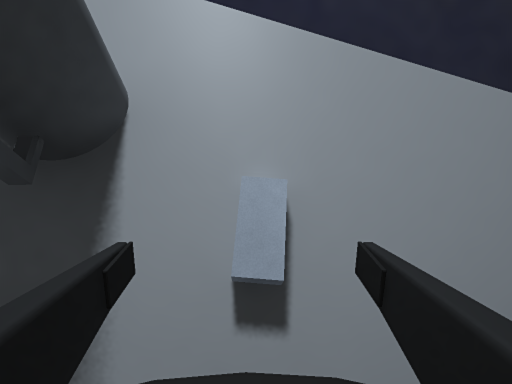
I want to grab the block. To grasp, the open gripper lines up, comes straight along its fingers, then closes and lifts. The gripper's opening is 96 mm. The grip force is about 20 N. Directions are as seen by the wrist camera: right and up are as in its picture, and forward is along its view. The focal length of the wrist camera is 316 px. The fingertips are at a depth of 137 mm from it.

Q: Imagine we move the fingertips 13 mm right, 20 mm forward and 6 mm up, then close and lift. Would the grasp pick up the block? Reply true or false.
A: false

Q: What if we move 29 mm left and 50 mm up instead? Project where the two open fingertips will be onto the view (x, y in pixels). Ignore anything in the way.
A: [66, 140] and [289, 142]

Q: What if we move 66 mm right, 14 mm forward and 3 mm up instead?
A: [285, 245] and [483, 245]

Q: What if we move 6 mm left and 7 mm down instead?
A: [119, 274] and [341, 273]

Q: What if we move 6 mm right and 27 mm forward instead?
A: [166, 246] and [351, 246]

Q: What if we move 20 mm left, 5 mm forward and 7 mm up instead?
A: [93, 238] and [307, 238]
